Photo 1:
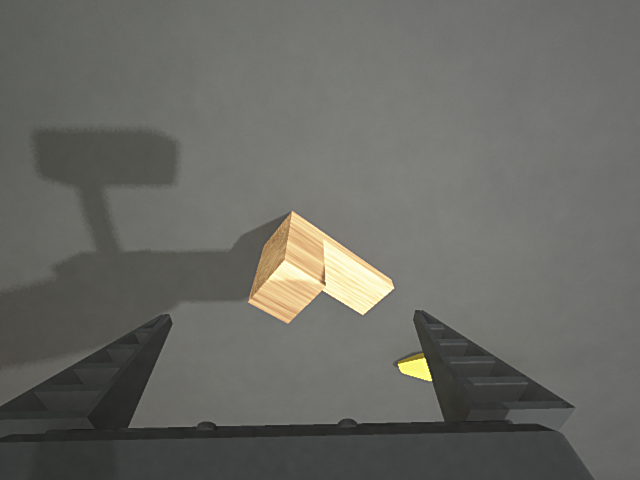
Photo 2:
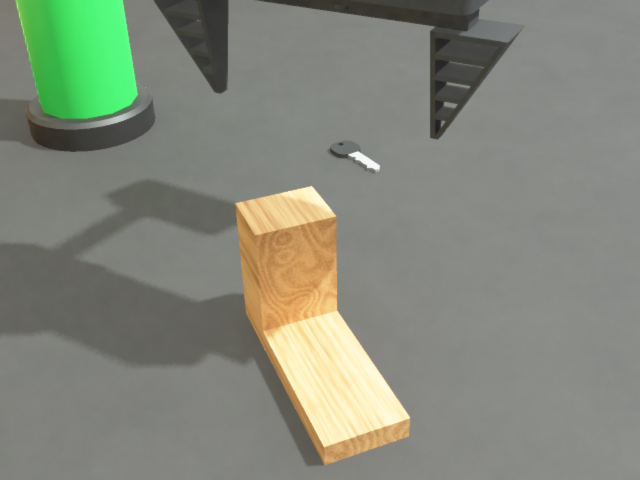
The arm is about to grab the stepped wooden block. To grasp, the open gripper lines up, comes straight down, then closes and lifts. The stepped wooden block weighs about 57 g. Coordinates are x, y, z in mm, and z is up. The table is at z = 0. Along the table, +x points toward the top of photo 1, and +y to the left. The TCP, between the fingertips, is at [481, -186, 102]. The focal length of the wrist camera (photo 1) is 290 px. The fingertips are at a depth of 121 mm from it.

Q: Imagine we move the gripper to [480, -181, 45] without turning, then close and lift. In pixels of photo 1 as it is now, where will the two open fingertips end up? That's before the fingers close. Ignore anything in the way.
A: [203, 247] and [375, 244]

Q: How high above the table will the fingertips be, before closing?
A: 45 mm

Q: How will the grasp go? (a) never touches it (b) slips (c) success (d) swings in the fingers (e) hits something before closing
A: b

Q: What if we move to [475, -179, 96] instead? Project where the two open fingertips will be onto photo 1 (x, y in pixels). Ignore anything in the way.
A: [164, 318] and [391, 314]

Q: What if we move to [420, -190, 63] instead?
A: [227, 342] and [385, 340]

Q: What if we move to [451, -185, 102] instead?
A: [185, 364] and [401, 361]

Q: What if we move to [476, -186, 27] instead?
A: [222, 238] and [378, 236]

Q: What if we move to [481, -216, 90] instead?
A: [249, 297] and [470, 294]

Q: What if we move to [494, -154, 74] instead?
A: [120, 255] and [333, 252]

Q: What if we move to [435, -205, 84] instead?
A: [241, 354] and [425, 350]
